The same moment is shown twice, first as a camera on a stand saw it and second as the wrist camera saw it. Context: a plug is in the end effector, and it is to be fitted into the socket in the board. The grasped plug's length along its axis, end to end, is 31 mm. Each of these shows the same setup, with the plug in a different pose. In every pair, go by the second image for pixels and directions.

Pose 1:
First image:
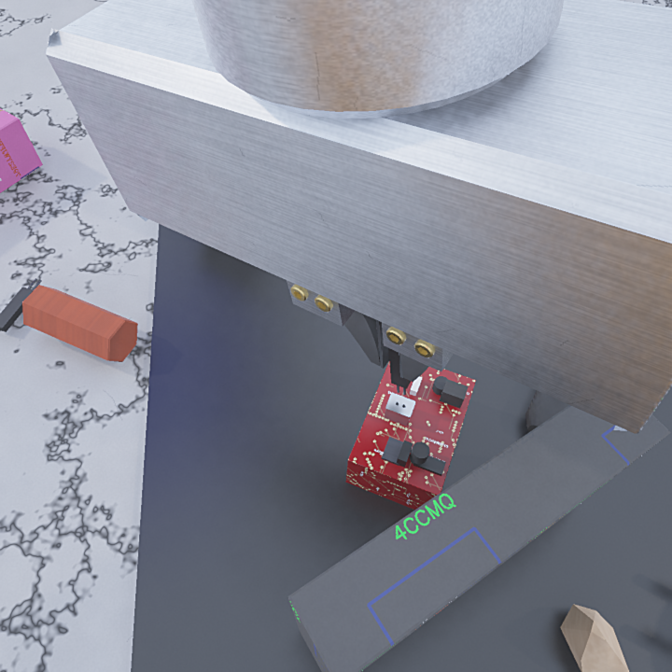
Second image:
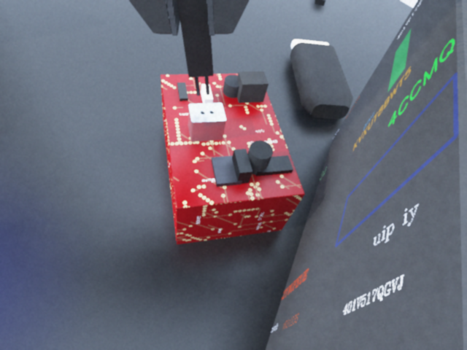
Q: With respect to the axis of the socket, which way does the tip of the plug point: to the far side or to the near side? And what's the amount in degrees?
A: far side, 2 degrees

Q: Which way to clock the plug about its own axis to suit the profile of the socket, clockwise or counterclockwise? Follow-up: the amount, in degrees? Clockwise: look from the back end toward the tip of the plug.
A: counterclockwise, 6 degrees

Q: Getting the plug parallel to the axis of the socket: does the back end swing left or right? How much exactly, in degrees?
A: right, 8 degrees

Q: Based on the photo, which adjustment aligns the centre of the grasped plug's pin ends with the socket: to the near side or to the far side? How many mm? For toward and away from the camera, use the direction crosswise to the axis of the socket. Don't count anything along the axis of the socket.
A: near side, 2 mm
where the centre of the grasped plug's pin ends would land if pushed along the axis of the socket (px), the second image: (202, 106)
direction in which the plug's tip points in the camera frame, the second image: [0.00, 0.54, 0.84]

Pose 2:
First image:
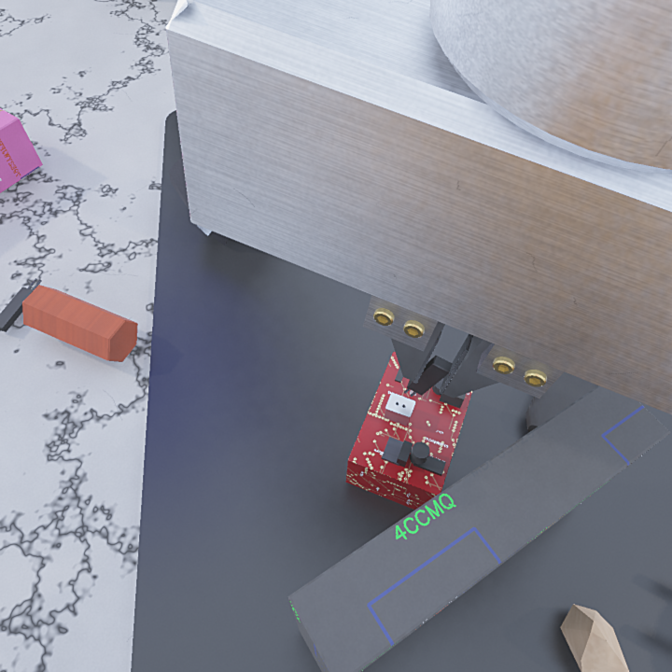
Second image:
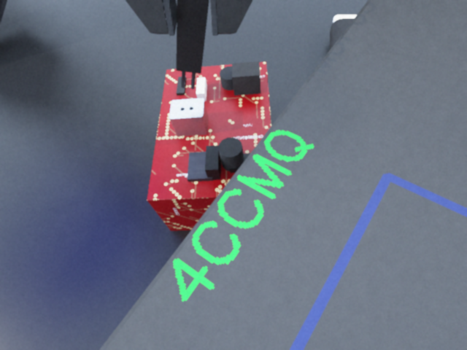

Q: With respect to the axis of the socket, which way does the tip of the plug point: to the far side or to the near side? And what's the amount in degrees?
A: far side, 8 degrees

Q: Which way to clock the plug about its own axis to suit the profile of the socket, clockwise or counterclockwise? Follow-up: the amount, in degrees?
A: 0 degrees

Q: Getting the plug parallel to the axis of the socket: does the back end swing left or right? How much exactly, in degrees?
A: left, 14 degrees

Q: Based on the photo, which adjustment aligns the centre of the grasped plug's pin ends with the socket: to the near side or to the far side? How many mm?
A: near side, 2 mm
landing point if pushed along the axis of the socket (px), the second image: (192, 102)
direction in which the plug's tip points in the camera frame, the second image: [-0.17, 0.44, 0.88]

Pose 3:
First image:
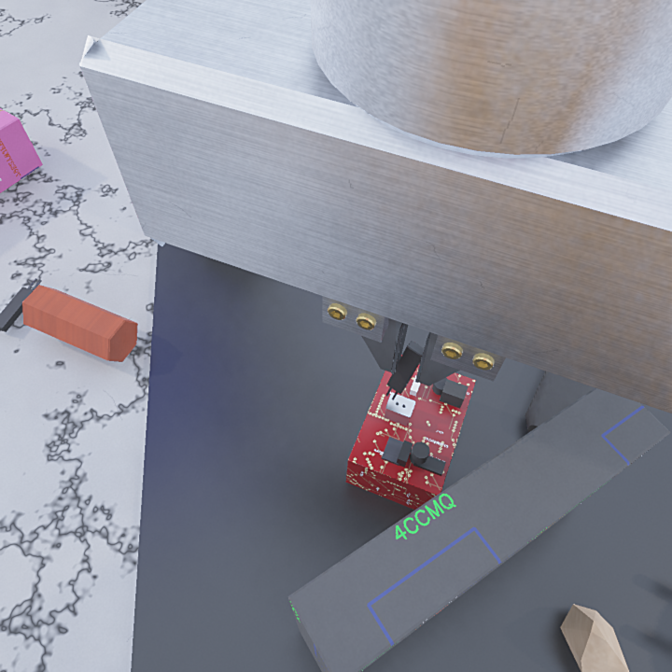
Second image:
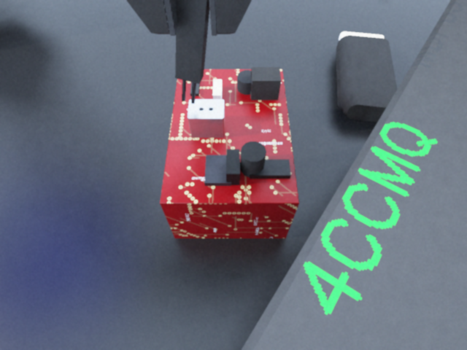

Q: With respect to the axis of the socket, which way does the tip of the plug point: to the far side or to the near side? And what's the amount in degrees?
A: near side, 7 degrees

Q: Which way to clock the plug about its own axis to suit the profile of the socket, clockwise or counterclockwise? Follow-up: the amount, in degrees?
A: counterclockwise, 12 degrees

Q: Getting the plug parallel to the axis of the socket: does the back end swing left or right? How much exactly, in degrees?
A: left, 10 degrees

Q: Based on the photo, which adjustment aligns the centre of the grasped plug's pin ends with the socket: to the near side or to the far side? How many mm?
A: near side, 1 mm
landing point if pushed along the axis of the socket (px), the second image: (189, 108)
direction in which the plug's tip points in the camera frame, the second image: [-0.15, 0.65, 0.75]

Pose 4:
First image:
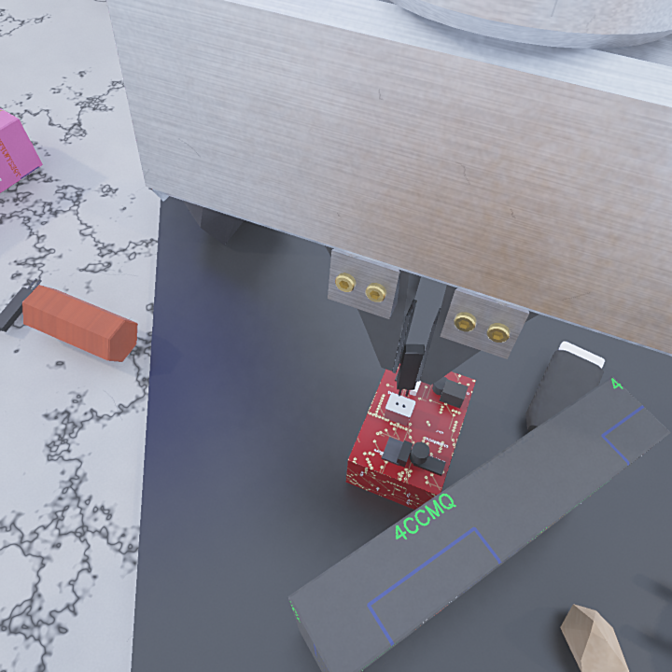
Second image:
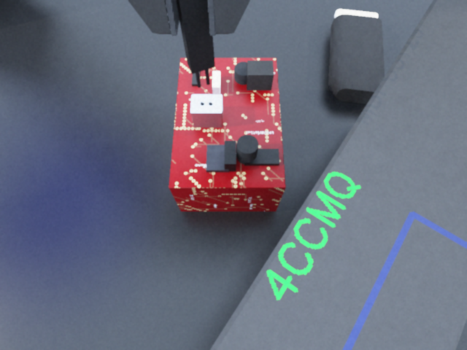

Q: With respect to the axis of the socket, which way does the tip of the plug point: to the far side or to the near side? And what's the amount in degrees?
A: 0 degrees

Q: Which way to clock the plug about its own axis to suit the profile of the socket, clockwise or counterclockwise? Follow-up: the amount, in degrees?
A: clockwise, 21 degrees

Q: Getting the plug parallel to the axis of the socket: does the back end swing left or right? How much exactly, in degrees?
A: 0 degrees

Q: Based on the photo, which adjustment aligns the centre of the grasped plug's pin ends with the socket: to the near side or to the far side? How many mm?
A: far side, 2 mm
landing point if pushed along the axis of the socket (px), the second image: (206, 108)
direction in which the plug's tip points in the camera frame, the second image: [0.00, 0.40, 0.91]

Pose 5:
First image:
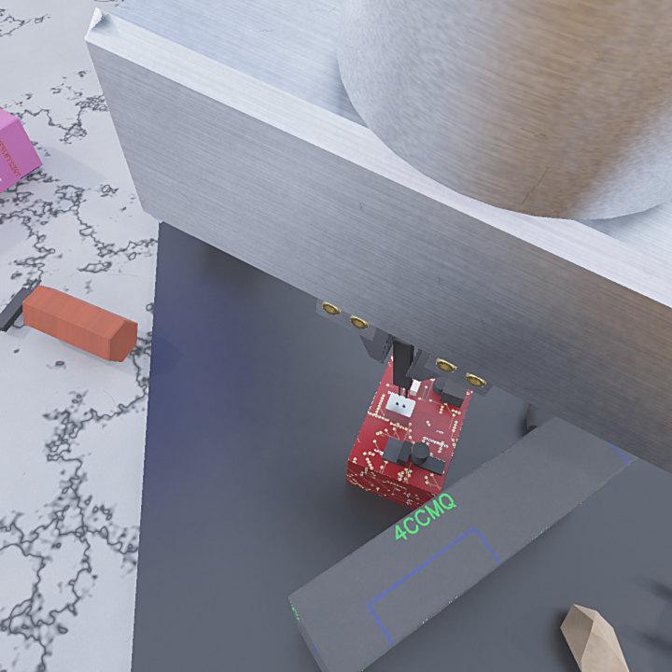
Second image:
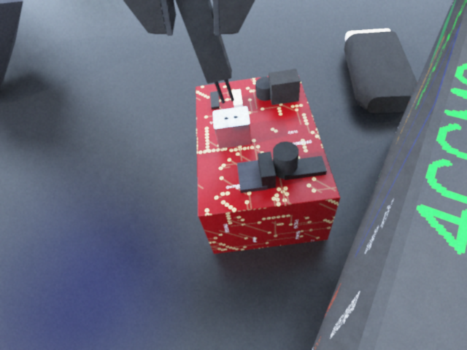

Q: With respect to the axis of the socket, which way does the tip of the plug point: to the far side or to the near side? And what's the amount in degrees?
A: near side, 7 degrees

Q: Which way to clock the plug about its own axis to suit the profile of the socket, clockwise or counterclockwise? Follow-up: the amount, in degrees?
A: counterclockwise, 5 degrees

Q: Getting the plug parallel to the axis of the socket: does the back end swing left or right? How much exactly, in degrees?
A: right, 9 degrees

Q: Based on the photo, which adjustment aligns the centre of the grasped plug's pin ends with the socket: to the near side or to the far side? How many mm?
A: near side, 1 mm
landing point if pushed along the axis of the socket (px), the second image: (230, 114)
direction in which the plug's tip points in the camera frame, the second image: [0.27, 0.65, 0.71]
